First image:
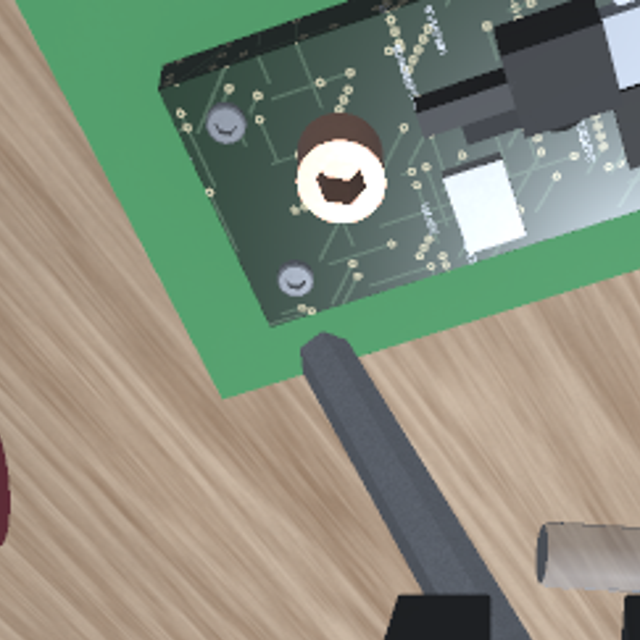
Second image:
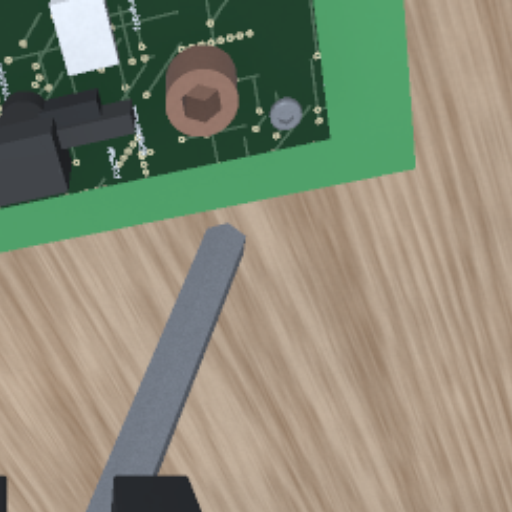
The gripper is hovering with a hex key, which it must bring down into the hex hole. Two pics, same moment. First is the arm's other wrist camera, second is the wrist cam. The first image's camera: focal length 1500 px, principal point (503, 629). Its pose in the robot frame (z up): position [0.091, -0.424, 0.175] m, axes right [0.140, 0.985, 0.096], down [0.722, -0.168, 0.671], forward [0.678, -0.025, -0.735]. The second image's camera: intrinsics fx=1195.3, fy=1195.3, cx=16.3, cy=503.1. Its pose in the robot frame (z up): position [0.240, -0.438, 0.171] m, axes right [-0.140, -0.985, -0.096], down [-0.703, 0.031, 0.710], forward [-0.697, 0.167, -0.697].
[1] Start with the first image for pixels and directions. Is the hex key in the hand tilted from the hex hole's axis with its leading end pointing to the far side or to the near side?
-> Far side

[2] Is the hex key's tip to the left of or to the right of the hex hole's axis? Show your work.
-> Leading end at (323, 354), hex hole at (341, 182)
Gap along the axis ≈ 33.5 mm
Pushed straight in, it lands at (321, 190)
Its miss has a component of 20.1 px left
Scale that way ≈ 9.28 px/mm
Offset = 20.1 / 9.28 = 2.2 mm
Final answer: Left

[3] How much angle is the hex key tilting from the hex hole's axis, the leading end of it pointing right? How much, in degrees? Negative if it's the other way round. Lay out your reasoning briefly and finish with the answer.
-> Leading end at (323, 354)
30 mm back along its center line: (423, 525)
If it were straight, that would be at (327, 561)
The difference has a component of 96.8 px right
At about 12.96 px/mm, that's 96.8 / 12.96 = 7.5 mm
Its back end leans asin(7.5 / 30) = 14° that way, so its leading end points left
Final answer: -14

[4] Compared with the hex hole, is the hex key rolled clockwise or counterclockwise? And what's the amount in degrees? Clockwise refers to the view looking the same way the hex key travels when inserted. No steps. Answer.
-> Clockwise, 17 deg

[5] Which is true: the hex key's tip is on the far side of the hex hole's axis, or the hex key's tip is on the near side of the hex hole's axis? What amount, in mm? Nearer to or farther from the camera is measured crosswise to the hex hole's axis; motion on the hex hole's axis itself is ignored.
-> Far side, 0.9 mm
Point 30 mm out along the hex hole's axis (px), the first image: (346, 326)
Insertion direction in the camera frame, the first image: [-0.10, -0.67, 0.74]
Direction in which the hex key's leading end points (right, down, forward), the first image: [-0.34, -0.58, 0.74]
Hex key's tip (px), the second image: (225, 240)
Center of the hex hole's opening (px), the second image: (201, 103)
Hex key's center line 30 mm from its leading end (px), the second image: (152, 420)
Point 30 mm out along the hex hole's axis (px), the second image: (204, 228)
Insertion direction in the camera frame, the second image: [0.10, -0.71, 0.70]
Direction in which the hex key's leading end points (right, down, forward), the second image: [0.34, -0.72, 0.60]
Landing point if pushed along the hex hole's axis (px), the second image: (219, 98)
